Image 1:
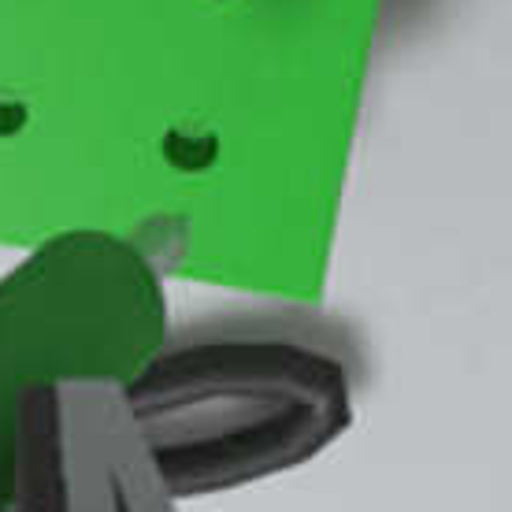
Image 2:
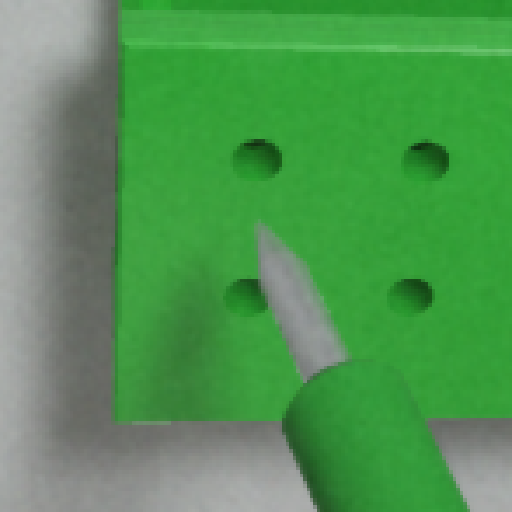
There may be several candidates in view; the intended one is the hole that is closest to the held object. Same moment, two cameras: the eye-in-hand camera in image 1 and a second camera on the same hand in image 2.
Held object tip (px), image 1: (188, 217)
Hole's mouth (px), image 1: (190, 147)
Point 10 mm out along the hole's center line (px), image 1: (183, 204)
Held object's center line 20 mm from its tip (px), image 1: (108, 291)
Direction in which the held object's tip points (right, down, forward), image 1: [0.40, -0.09, 0.91]
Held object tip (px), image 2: (258, 224)
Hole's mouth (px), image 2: (257, 160)
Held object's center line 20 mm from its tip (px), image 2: (330, 378)
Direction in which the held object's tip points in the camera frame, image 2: [-0.39, -0.65, 0.65]
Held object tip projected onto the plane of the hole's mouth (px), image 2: (252, 158)
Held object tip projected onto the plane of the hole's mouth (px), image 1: (195, 151)

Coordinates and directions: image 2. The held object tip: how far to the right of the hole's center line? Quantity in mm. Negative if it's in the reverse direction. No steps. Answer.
-0.4

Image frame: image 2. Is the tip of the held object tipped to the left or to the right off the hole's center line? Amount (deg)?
14° left

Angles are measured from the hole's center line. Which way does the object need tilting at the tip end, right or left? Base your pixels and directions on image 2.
Right

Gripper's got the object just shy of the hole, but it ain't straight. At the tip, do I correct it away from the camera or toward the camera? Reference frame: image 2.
Away

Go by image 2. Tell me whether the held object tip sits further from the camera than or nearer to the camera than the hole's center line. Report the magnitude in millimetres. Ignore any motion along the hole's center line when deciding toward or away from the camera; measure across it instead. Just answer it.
0.4 mm nearer

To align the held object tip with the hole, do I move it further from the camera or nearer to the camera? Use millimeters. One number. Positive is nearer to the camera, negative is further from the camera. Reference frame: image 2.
-0.4
